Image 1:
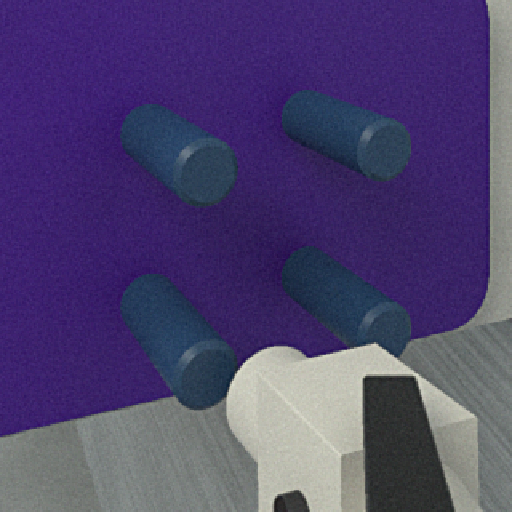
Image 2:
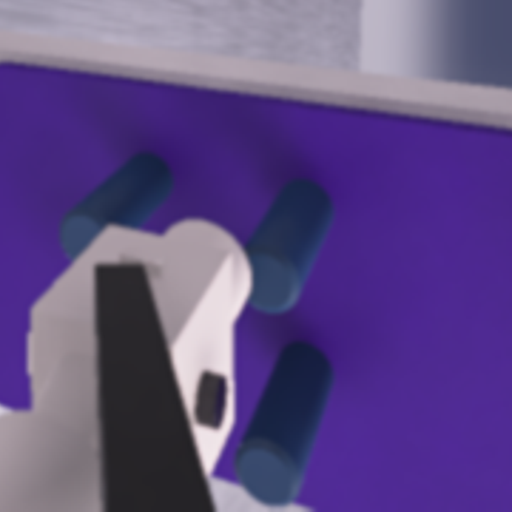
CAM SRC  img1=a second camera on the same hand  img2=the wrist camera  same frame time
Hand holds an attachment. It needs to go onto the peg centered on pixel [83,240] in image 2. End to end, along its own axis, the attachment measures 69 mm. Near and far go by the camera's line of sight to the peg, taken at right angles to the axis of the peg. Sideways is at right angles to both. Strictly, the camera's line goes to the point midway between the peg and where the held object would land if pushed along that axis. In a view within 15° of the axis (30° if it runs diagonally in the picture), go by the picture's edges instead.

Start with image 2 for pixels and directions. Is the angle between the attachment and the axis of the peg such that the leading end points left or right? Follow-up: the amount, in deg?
Left, 1 degree

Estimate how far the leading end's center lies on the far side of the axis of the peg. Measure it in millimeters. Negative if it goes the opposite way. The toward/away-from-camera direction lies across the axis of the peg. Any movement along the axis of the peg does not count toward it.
-16.3

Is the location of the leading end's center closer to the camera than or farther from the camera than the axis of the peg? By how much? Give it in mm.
Closer, 16.3 mm

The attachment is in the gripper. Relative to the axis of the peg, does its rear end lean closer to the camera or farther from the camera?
Farther

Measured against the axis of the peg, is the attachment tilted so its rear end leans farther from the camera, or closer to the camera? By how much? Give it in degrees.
Farther, 2 degrees
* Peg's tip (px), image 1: [387, 336]
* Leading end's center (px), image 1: [271, 396]
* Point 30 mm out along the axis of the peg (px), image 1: [498, 421]
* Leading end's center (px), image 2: [203, 267]
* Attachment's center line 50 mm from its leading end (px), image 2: [62, 484]
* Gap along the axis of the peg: 4.8 mm
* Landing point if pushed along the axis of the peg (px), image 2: [212, 254]
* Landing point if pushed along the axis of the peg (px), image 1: [259, 382]

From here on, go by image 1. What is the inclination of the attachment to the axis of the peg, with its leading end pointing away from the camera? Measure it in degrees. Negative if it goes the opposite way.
1
